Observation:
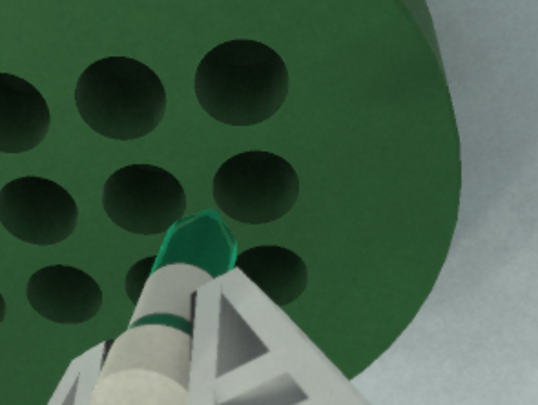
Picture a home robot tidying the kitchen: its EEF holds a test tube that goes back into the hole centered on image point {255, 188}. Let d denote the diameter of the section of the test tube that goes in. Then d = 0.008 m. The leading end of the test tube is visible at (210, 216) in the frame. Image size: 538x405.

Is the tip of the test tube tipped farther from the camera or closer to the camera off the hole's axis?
Farther
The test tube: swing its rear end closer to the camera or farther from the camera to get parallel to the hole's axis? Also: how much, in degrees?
7° farther
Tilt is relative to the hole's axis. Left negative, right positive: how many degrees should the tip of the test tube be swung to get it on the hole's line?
-6°
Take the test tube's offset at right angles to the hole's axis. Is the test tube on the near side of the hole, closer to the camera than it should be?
Yes
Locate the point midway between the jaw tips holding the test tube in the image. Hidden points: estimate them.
(175, 337)
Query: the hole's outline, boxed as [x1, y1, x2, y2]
[212, 150, 299, 224]
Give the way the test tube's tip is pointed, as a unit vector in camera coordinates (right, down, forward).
[0.21, -0.60, 0.77]
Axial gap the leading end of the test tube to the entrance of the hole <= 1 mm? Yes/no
No
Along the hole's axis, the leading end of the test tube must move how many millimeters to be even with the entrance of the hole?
17.1 mm
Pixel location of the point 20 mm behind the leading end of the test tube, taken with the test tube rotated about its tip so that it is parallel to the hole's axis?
(200, 336)
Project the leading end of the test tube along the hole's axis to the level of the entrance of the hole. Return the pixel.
(217, 136)
